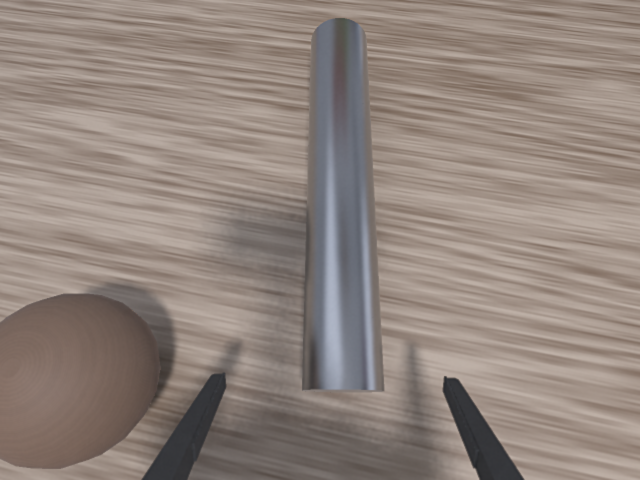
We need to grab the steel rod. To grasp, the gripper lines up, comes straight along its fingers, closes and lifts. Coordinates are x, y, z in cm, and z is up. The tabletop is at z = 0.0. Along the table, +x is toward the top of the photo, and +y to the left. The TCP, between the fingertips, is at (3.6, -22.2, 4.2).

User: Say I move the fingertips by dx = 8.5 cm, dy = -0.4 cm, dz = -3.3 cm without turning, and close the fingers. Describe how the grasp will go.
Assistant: It's held firmly, and lifts cleanly.

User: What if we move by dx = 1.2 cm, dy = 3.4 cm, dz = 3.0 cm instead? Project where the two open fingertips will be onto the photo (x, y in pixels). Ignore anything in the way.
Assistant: (75, 325) and (334, 328)

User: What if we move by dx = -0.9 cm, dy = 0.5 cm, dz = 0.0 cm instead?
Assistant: (206, 409) and (428, 414)
